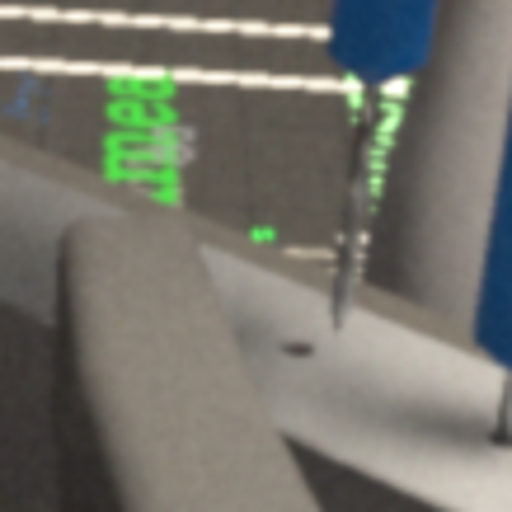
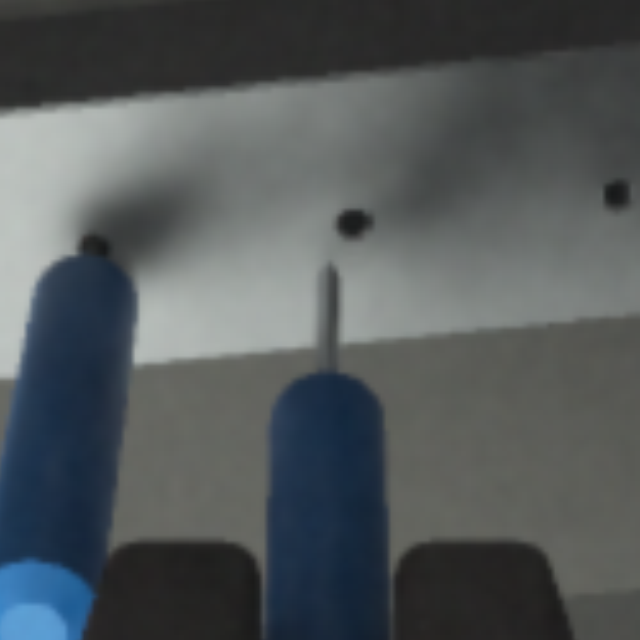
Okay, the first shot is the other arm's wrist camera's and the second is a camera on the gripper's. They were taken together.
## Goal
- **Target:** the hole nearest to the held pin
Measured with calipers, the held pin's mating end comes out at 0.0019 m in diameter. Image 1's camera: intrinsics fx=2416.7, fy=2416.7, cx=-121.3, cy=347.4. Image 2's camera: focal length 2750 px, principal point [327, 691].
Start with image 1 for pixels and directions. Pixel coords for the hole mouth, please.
[296, 348]
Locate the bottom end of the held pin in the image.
[337, 334]
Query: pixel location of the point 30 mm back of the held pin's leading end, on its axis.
[380, 25]
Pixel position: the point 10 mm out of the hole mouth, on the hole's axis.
[309, 250]
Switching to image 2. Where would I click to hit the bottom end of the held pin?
[327, 261]
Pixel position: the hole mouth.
[354, 223]
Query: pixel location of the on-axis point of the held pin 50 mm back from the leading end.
[327, 582]
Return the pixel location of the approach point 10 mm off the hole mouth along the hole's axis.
[355, 277]
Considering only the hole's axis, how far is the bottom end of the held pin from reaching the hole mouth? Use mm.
1.6 mm
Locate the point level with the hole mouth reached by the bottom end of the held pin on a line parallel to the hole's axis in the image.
[327, 253]
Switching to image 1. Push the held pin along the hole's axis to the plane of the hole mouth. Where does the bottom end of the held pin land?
[335, 349]
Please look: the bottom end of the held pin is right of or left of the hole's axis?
Right
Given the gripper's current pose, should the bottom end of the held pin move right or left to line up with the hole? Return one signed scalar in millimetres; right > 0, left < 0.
-3.4
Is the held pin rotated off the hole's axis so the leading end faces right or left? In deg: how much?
0 deg
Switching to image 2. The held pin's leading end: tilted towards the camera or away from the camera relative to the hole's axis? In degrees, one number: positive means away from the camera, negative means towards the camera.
0
